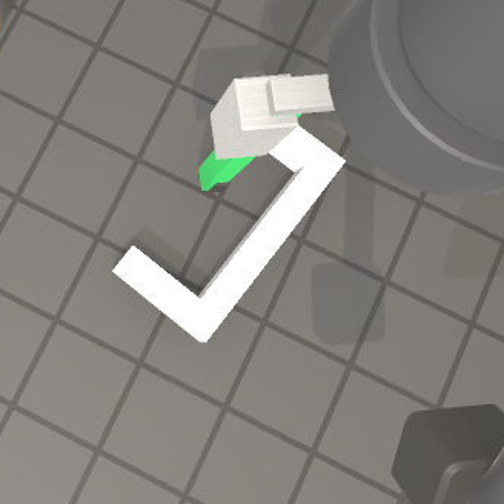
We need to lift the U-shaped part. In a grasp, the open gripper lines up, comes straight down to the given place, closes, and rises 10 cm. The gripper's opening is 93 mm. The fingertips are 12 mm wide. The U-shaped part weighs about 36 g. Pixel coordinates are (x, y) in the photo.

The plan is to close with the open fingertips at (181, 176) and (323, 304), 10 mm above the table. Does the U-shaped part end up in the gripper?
Yes.
